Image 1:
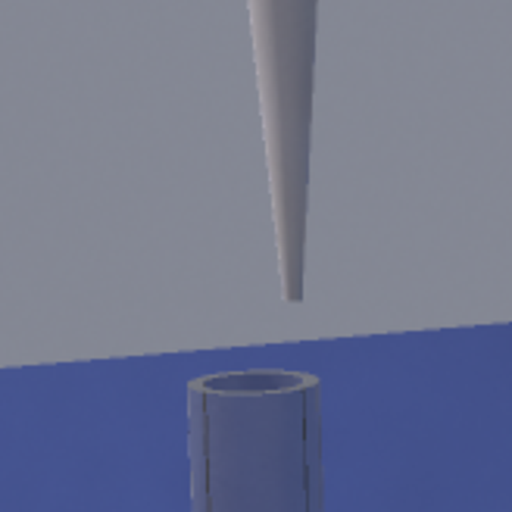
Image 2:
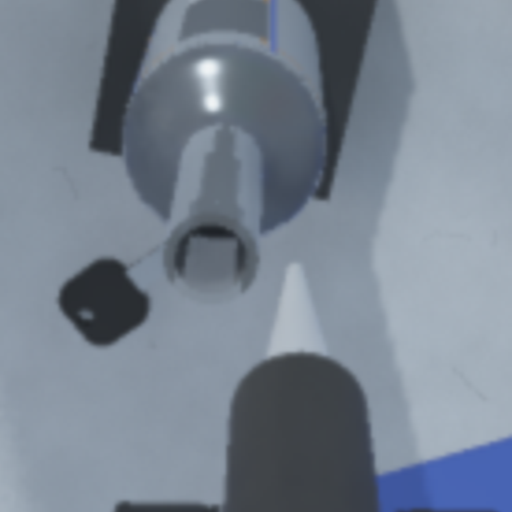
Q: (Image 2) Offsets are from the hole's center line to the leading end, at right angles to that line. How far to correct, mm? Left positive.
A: 13 mm
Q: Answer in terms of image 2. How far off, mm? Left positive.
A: -13 mm
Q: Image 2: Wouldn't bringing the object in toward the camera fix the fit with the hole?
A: No
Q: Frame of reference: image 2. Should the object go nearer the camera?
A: No
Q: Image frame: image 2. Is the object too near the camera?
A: Yes
